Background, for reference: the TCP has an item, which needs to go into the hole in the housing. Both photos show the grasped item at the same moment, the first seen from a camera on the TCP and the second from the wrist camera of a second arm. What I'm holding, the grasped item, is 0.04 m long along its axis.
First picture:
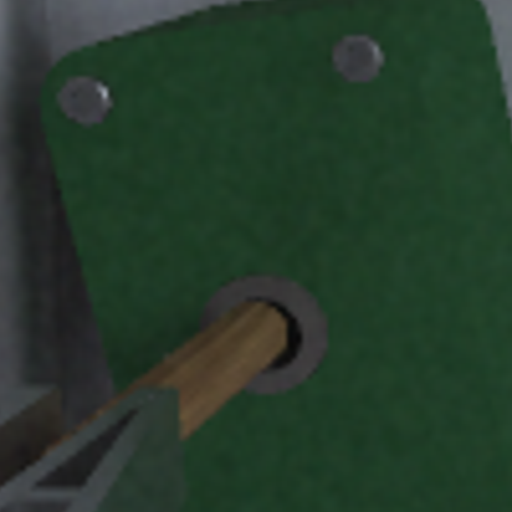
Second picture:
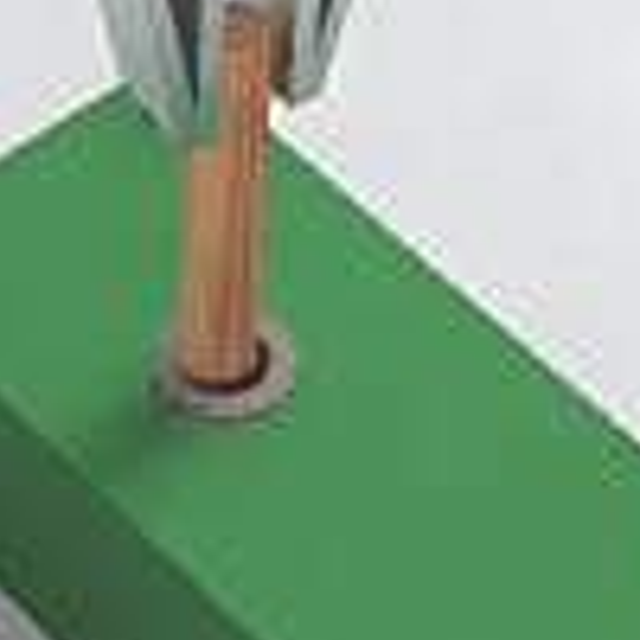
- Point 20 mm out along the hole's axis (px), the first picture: [176, 407]
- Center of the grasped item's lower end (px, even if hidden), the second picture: [217, 356]
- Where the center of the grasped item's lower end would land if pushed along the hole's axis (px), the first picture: [257, 330]
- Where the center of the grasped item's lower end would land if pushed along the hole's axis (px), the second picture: [217, 357]
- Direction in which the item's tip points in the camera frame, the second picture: [0.09, 0.55, 0.83]
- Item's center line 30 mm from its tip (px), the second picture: [227, 114]
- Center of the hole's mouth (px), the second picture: [225, 359]
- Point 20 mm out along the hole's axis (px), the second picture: [232, 202]
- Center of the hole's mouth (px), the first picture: [262, 335]
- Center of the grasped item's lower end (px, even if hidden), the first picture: [256, 330]
